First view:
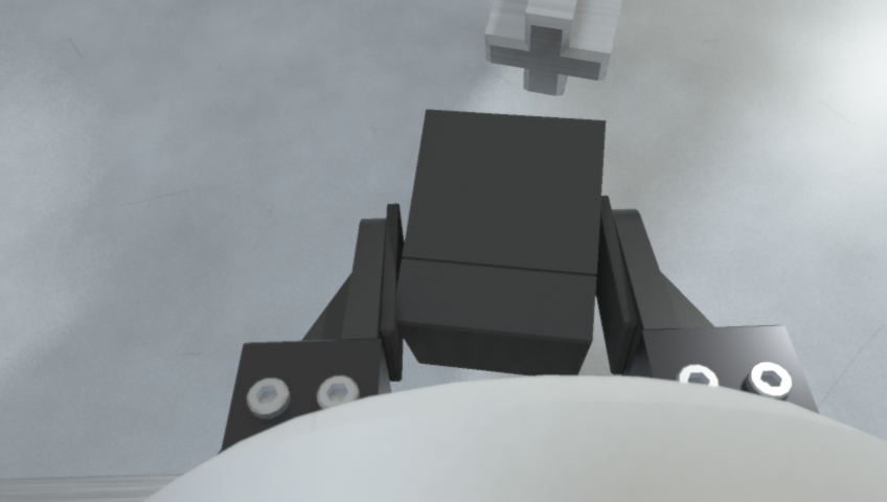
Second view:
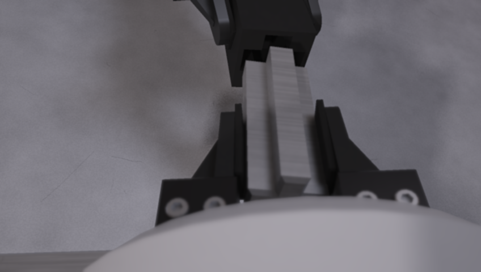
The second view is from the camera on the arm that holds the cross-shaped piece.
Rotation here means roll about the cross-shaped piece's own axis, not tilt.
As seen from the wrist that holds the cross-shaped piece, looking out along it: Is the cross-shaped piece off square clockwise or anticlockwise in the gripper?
Clockwise
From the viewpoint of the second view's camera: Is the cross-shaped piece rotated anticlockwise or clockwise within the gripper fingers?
Clockwise
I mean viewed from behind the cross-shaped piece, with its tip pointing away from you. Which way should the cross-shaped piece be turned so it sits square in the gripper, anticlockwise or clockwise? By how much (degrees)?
Anticlockwise, 13 deg
